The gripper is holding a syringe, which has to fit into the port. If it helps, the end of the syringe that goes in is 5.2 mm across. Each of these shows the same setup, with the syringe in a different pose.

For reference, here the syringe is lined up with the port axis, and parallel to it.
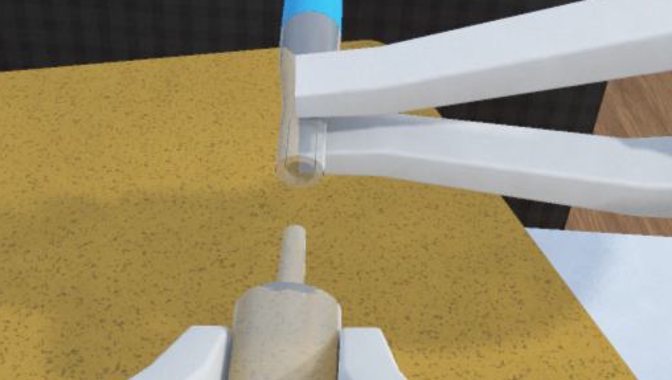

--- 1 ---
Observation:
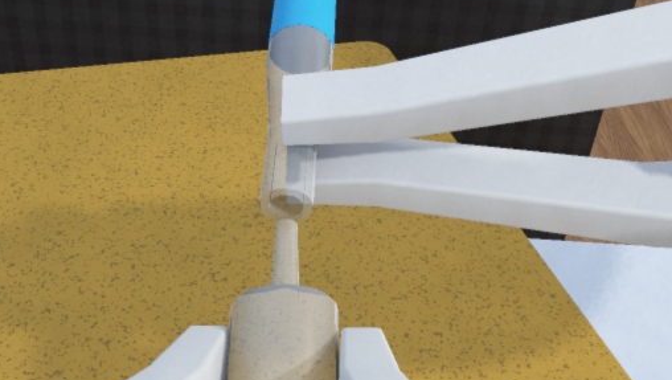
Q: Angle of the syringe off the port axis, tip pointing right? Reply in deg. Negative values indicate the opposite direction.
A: -3
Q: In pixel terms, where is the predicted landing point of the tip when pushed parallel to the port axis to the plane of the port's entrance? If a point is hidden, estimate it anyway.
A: (286, 219)

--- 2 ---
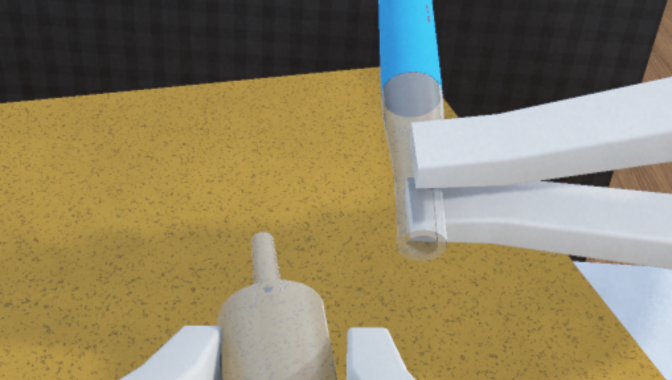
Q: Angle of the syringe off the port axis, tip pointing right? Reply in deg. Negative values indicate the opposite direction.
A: -11
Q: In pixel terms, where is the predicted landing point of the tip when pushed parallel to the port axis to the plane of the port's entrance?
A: (264, 224)
